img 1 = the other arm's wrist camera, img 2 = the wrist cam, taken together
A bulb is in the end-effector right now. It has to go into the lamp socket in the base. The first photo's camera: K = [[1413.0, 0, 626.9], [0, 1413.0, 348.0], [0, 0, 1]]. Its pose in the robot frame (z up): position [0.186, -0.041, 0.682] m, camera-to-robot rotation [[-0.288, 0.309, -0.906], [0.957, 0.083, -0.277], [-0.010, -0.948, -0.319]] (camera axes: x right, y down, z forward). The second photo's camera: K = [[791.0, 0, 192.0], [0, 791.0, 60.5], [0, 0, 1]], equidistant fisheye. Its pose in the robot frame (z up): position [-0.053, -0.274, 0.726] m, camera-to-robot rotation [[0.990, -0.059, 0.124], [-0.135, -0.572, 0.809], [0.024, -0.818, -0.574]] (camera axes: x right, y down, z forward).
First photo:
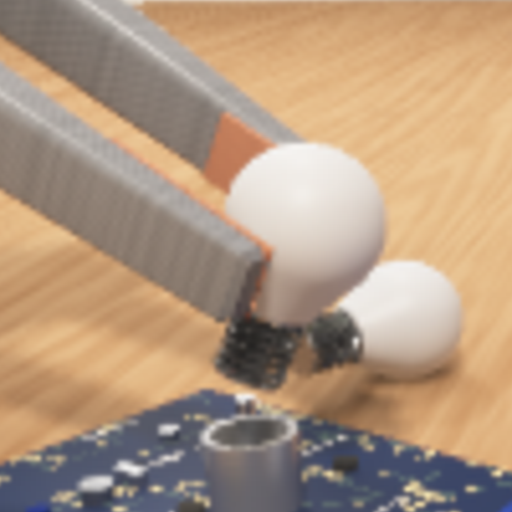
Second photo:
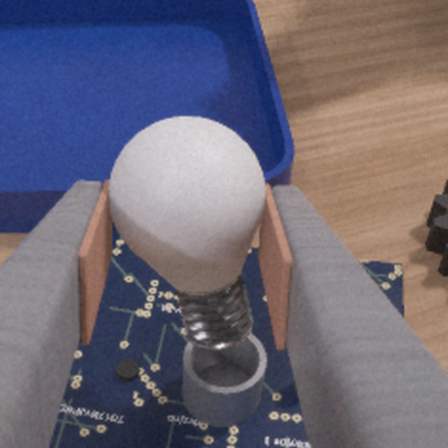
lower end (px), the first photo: (247,375)
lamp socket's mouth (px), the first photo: (250,431)
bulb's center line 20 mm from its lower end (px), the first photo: (284,279)
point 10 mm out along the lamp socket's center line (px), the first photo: (244,382)
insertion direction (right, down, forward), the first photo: [0.01, 0.95, 0.32]
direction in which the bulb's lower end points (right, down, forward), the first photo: [-0.41, 0.89, 0.23]
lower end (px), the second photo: (220,331)
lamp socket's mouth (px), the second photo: (225,358)
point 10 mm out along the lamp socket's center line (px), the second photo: (227,331)
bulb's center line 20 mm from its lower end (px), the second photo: (199,247)
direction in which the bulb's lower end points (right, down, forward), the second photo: [0.21, 0.95, 0.24]
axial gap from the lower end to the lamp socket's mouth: 10.8 mm
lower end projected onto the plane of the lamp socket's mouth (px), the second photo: (218,360)
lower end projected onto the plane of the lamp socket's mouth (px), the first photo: (252,428)
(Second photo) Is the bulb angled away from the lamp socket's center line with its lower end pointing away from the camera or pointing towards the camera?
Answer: towards
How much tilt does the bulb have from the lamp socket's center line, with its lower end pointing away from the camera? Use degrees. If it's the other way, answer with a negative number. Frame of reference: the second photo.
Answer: -19.7
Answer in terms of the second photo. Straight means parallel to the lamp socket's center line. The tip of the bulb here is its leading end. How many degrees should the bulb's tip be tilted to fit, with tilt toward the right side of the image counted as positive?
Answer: -15.7°
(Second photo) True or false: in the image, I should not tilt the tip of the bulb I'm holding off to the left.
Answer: False
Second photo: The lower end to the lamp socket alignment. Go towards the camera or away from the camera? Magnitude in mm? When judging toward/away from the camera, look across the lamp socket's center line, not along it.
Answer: 0.7 mm away
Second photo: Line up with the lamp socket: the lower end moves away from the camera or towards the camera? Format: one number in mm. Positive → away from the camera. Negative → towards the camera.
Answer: 0.7
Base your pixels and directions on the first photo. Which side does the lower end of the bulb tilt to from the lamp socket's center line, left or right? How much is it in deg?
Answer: 24.8° left
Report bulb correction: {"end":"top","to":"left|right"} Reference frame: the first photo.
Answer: {"end":"top","to":"left"}
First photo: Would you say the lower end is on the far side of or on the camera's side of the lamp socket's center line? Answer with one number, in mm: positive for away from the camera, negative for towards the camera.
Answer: 1.5
